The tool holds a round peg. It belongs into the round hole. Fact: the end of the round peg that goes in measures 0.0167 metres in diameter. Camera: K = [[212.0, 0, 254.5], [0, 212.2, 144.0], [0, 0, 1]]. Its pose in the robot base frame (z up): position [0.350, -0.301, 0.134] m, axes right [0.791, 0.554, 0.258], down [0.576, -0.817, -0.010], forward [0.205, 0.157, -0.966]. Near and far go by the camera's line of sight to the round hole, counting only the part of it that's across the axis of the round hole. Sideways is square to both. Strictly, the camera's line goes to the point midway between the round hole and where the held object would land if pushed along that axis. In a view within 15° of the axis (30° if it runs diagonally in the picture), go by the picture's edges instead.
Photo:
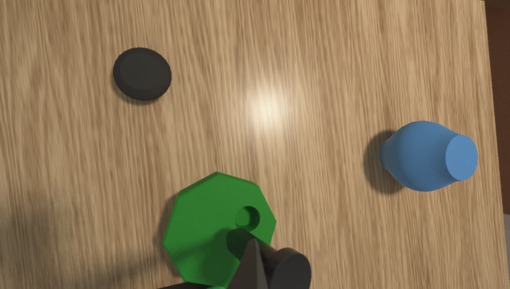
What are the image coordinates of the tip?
[231, 235]
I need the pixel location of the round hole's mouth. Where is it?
[247, 219]
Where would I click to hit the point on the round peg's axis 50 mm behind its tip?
[275, 269]
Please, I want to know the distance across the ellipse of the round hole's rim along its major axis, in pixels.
27 px
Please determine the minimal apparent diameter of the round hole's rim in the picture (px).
25 px
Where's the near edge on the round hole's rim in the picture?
[241, 207]
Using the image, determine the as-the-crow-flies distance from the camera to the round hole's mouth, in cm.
17.1 cm
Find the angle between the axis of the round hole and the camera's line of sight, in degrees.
23 degrees
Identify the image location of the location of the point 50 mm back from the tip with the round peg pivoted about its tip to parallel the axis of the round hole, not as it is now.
[246, 277]
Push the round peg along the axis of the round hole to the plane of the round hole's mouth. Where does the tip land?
[229, 230]
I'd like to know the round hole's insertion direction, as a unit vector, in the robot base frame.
[0.00, 0.00, -1.00]
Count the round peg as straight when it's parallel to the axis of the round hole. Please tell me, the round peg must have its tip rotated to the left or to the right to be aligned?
To the right.
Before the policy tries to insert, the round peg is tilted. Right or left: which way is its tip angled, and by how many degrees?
Left, 16 degrees
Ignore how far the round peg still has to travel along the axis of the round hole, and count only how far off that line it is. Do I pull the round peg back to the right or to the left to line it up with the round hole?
right
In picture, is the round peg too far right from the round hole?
No
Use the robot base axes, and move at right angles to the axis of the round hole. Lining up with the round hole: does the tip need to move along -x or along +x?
+x
